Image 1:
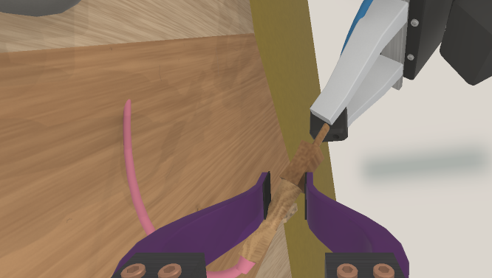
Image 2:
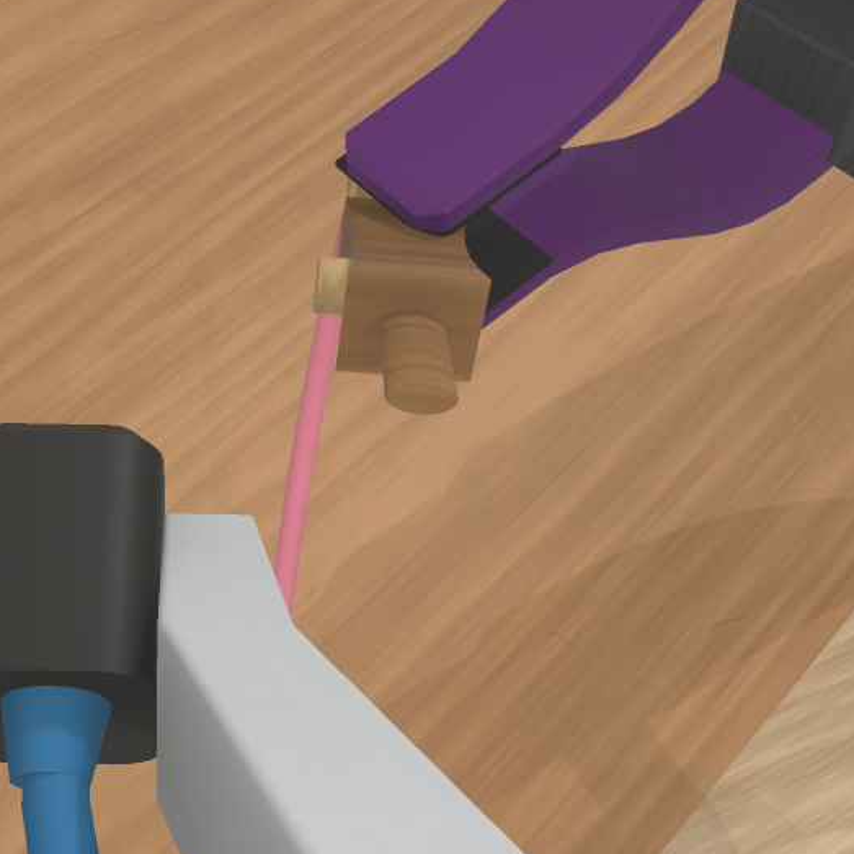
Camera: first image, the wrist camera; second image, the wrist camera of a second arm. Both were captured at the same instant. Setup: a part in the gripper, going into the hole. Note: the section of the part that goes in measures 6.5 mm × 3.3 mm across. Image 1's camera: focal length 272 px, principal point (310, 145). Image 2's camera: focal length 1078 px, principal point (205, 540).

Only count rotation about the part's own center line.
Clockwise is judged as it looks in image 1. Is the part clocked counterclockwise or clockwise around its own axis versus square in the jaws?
Counterclockwise

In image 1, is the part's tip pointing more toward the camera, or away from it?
Away
